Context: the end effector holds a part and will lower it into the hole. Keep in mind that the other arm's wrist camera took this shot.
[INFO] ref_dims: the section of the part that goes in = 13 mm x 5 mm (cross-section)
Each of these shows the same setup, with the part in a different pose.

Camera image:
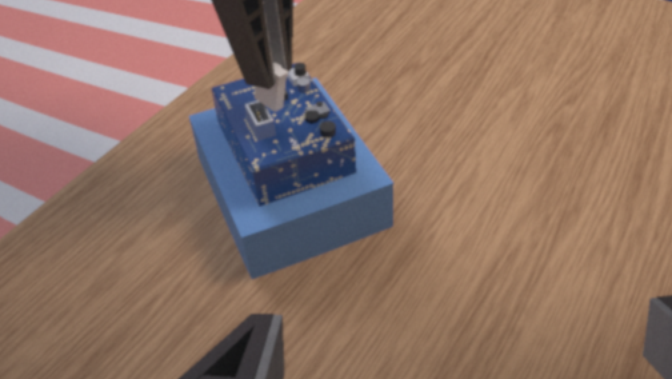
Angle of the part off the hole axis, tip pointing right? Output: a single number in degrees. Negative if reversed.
-10

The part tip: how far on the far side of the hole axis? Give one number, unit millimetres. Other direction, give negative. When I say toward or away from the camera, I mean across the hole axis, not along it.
+3.6

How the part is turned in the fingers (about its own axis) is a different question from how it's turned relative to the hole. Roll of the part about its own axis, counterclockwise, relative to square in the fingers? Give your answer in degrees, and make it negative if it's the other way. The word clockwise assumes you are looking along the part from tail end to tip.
-12

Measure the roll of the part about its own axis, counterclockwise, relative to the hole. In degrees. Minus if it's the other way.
+26

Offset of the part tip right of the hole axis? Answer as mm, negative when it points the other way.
+4.9

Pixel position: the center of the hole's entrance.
(258, 112)

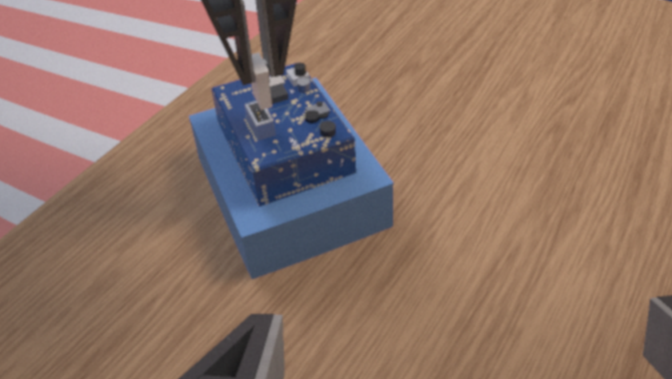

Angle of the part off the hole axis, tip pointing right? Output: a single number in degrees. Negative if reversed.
0

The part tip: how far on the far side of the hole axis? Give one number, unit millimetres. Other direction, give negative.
-1.9

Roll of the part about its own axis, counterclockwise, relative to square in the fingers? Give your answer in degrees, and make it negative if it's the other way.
0

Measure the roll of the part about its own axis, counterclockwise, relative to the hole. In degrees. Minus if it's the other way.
-3

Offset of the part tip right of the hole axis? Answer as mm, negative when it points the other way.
+2.3

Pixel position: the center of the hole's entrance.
(258, 112)

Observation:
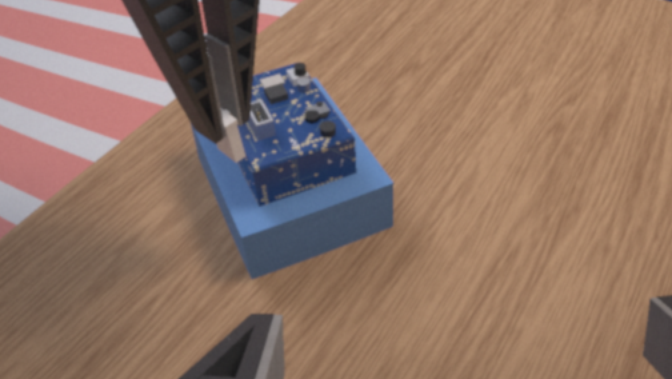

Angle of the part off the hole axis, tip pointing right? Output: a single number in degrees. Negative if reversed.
+4

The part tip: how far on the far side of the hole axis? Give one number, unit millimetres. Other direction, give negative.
-27.5

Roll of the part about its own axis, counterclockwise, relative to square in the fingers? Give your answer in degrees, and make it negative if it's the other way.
-7

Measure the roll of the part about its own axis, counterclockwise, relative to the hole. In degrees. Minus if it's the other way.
+19

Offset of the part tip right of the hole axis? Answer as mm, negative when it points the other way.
-14.4

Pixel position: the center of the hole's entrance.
(258, 112)

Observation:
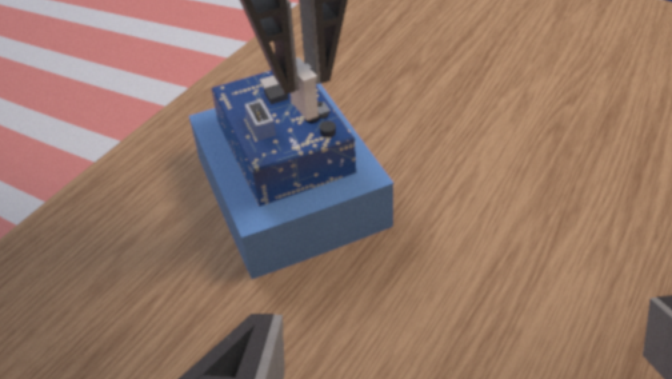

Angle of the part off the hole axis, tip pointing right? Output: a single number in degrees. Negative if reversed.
0

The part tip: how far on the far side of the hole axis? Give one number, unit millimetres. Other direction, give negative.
-27.6

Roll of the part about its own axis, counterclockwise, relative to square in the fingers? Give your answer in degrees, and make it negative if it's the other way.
+6

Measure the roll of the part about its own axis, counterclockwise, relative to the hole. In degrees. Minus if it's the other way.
+6

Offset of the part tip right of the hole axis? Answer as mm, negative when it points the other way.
+19.3

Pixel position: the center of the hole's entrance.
(258, 112)

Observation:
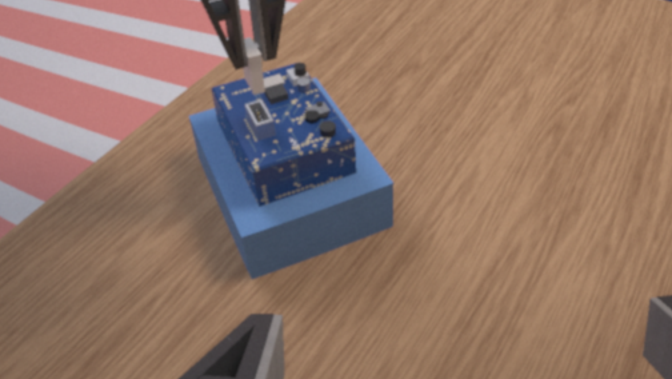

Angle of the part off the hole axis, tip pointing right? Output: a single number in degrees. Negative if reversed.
0

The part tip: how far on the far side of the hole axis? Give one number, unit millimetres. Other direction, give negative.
0.0

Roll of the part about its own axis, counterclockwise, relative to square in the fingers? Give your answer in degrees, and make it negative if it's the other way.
0

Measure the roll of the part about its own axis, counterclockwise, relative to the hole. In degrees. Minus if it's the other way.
0

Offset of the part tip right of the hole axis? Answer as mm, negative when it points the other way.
0.0

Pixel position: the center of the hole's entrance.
(258, 112)

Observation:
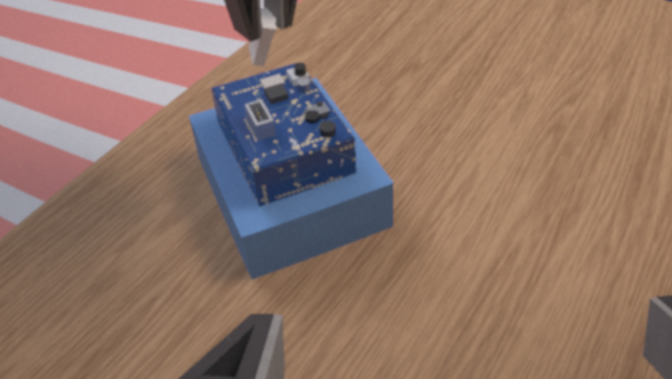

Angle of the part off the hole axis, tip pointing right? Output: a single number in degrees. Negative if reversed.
-19

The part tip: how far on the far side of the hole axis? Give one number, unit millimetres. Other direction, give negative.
+0.6

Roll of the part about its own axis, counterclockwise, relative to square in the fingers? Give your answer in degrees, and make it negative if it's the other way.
-26

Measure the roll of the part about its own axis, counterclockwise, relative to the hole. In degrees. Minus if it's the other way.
-10

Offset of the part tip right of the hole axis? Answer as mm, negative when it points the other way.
+2.3

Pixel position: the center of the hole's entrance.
(258, 112)

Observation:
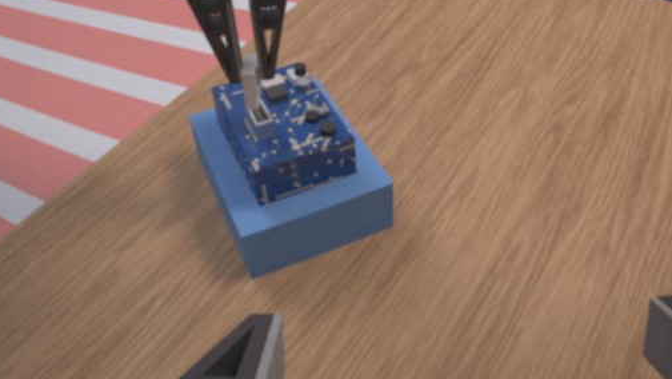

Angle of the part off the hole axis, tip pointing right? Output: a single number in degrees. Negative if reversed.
-2

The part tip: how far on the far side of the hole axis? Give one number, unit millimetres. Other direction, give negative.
-0.4

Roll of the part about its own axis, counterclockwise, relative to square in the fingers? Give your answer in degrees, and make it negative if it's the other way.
-9

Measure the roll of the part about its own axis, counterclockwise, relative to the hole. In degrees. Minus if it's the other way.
-26

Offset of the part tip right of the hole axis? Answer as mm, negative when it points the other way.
-1.5

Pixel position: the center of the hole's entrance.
(258, 112)

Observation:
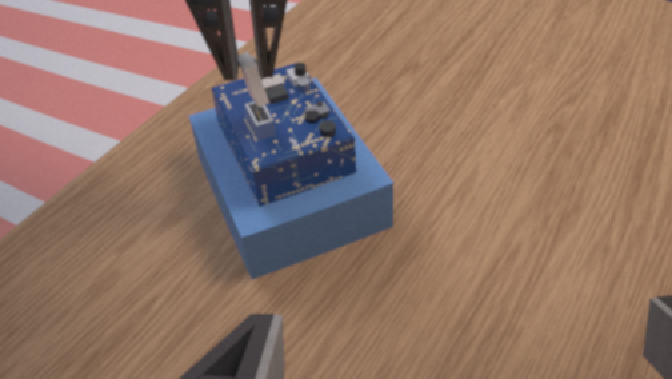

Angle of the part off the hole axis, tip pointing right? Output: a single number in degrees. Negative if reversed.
+10

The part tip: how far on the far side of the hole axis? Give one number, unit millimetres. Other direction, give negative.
-3.4

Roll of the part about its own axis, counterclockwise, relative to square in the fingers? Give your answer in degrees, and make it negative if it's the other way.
+21

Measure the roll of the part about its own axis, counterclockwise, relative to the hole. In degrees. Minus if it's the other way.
+1

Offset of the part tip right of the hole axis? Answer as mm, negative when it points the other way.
+1.1

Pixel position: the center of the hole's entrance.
(258, 112)
